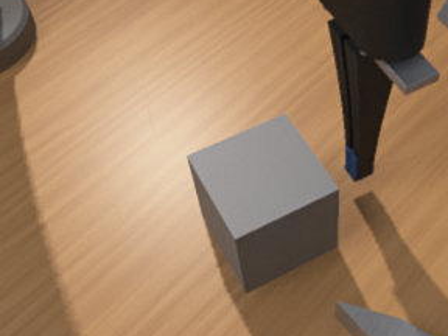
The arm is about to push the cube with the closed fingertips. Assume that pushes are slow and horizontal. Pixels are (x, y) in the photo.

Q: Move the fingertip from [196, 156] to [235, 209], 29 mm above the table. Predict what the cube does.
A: It slides, and turns counterclockwise by about 20° (seen from above).
